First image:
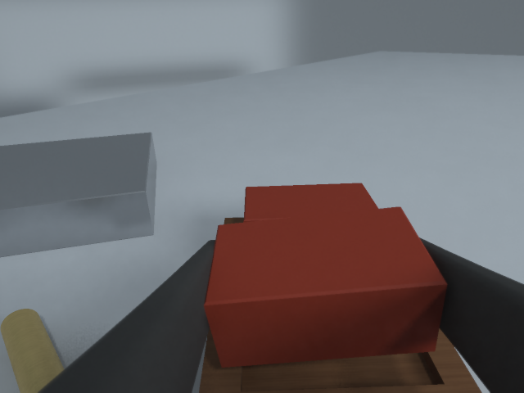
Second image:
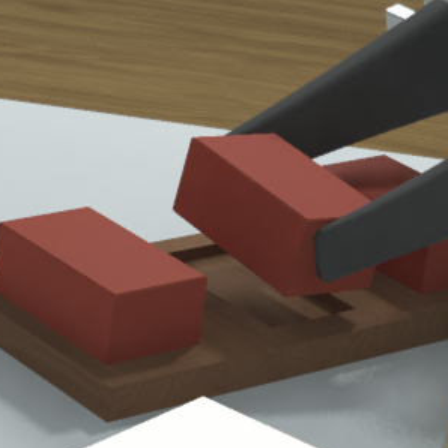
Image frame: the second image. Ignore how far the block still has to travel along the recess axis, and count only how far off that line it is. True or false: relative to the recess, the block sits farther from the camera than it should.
False
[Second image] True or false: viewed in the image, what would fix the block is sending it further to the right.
False
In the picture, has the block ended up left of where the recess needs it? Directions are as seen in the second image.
No
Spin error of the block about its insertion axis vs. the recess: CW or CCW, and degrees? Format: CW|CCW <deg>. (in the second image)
CW 2
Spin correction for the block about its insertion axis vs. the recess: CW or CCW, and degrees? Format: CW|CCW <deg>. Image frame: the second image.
CCW 2
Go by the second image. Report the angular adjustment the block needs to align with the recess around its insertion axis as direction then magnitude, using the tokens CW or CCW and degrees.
CCW 2
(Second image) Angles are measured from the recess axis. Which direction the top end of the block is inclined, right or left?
It is inclined to the right.
